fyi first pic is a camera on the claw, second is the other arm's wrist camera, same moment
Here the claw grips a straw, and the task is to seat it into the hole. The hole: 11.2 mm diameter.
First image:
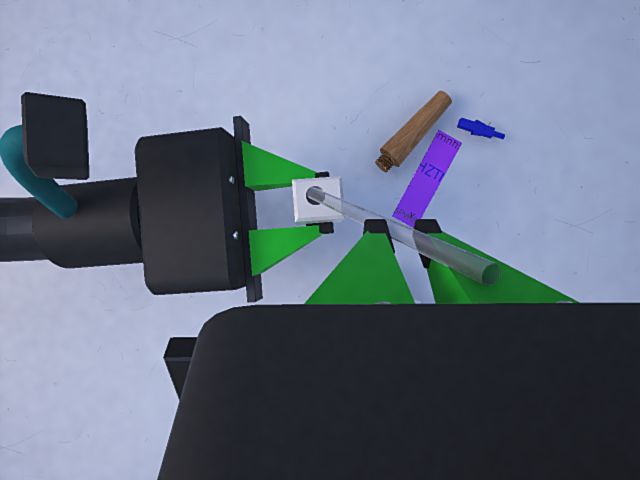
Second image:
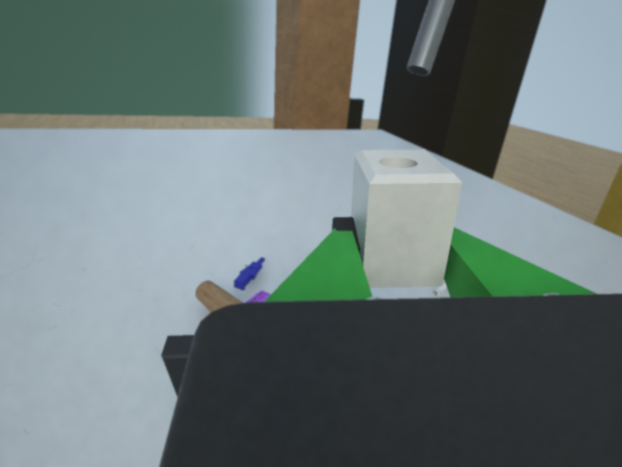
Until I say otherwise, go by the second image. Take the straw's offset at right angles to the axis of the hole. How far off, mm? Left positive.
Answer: -3 mm
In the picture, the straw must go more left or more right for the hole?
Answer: More left
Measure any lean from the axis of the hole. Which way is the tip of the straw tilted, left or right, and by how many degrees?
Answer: Left, 13 degrees
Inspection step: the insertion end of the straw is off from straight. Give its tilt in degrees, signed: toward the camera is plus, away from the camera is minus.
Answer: 24°
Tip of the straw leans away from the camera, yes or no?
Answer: No
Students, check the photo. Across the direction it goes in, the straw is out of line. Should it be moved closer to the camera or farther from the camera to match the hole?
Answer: Farther
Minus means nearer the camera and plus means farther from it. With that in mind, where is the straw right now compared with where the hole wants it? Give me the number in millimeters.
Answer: -2 mm
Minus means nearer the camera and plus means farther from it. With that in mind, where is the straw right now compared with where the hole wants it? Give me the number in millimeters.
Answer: -2 mm
